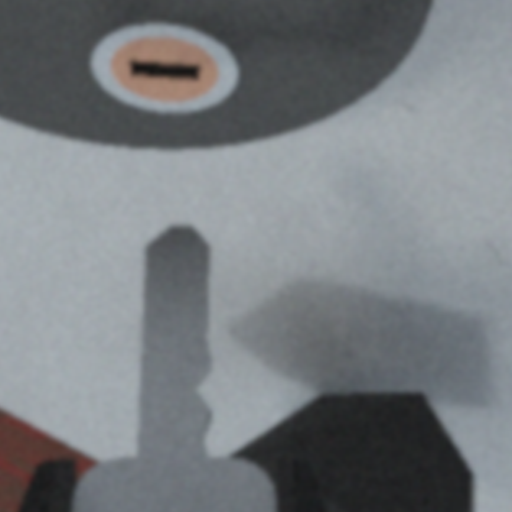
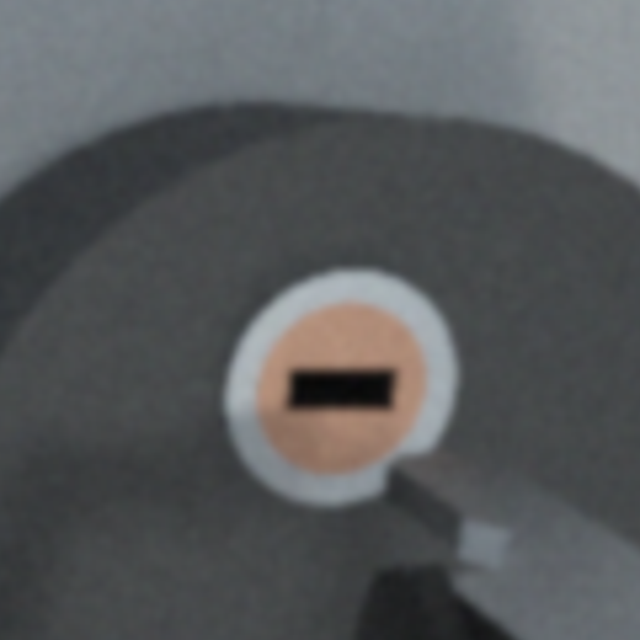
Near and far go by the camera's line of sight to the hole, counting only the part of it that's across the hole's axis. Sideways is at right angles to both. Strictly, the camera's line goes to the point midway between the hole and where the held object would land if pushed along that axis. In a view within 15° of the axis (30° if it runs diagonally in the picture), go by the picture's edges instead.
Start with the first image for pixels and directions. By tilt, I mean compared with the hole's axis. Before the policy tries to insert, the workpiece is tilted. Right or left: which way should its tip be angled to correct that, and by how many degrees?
Right, 3 degrees

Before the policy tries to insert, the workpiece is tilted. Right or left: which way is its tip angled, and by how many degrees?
Left, 3 degrees

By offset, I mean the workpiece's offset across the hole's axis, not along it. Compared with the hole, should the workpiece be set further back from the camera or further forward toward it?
Further back

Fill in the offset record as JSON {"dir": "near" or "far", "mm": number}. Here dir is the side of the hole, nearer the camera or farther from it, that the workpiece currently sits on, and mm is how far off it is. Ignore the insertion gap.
{"dir": "near", "mm": 2.3}

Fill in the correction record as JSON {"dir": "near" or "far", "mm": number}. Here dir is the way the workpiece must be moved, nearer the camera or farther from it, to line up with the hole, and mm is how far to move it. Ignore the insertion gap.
{"dir": "far", "mm": 2.3}

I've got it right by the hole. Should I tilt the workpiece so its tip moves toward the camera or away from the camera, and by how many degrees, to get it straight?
Tip toward the camera, 4°

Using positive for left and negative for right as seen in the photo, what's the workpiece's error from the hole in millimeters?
-4.3 mm

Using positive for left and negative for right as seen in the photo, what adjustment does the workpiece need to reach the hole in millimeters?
+4.3 mm
